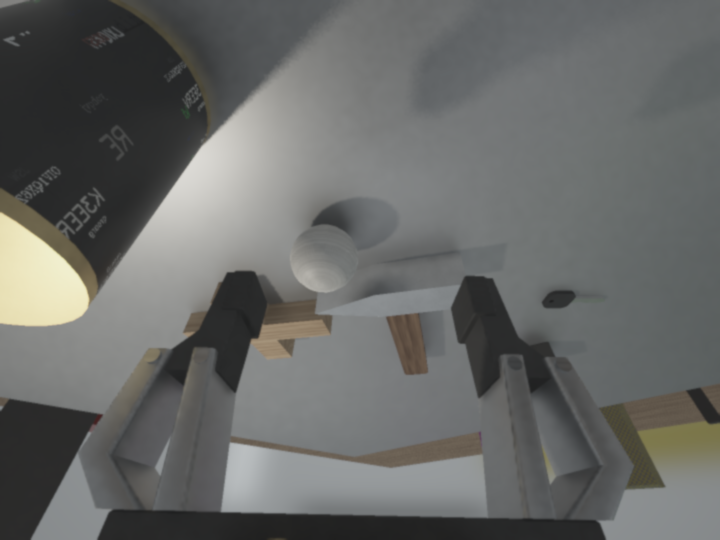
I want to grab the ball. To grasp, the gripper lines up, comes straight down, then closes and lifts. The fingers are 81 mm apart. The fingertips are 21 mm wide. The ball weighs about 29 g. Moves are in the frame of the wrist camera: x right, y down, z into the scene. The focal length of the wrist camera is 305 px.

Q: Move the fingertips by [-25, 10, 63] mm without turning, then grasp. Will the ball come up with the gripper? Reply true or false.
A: false

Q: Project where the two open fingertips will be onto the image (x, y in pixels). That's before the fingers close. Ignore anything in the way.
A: [255, 297] and [385, 300]

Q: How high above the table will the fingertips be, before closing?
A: 54 mm
